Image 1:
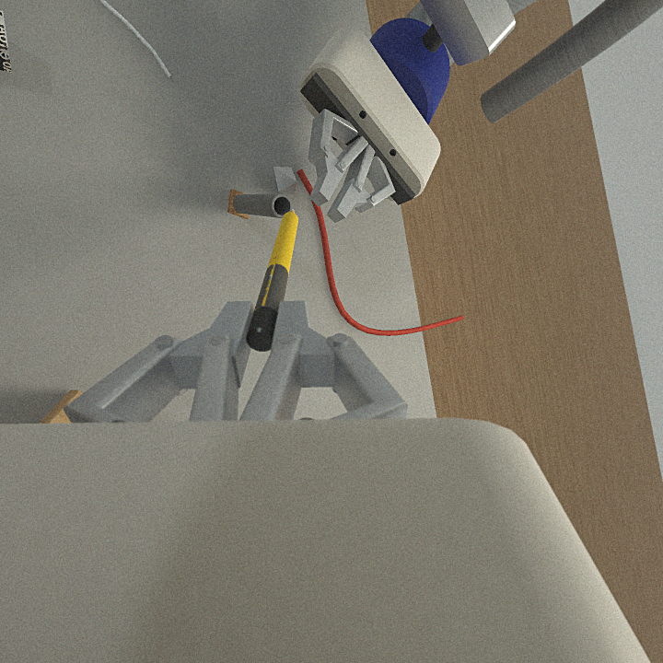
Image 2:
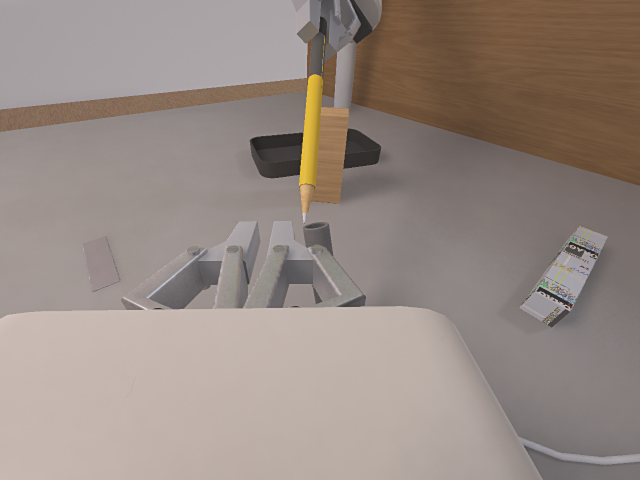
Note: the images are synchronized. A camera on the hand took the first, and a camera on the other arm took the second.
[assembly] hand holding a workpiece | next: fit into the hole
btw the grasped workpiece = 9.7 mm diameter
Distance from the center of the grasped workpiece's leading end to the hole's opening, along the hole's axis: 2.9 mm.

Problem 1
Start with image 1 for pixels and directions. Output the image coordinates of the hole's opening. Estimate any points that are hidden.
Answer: [282, 206]
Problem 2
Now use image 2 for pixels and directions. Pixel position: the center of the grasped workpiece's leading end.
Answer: [304, 223]
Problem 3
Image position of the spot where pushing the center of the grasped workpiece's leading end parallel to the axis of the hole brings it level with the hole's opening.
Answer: [305, 228]
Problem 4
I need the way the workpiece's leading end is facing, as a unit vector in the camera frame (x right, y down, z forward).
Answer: [-0.07, 0.97, -0.24]
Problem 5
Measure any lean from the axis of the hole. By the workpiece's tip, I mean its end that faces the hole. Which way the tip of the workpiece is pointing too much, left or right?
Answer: It points too much to the left.
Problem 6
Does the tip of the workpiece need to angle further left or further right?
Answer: Further right
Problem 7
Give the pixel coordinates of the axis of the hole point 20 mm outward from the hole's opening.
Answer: [310, 190]
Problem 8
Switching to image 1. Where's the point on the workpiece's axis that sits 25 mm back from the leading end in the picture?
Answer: [289, 221]
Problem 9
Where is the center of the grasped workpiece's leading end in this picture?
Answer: [292, 209]
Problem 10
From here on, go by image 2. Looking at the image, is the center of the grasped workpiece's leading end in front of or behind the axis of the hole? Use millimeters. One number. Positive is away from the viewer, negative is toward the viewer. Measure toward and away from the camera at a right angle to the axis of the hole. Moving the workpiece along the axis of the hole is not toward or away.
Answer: -2.3
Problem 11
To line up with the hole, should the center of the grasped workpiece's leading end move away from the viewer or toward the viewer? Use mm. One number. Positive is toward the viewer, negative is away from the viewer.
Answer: -2.3
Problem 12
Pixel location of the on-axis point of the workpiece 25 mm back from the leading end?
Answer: [307, 182]
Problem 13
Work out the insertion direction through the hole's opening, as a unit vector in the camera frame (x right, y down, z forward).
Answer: [0.15, 0.94, 0.30]
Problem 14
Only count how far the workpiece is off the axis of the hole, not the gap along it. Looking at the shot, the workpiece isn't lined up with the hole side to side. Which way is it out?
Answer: Left
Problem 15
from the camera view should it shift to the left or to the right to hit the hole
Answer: to the right
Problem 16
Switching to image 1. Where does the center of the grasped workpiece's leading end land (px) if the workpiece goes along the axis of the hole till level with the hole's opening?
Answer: [290, 209]
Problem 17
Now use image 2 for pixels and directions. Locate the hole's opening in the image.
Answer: [315, 225]
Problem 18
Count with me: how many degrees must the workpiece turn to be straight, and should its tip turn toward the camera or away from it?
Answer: 31.3 degrees, away from the camera.
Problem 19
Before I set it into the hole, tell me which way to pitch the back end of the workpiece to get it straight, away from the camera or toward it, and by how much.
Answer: Toward the camera by 31.3°
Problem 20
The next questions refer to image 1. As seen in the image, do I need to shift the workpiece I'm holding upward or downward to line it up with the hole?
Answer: upward
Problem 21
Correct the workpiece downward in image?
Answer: No
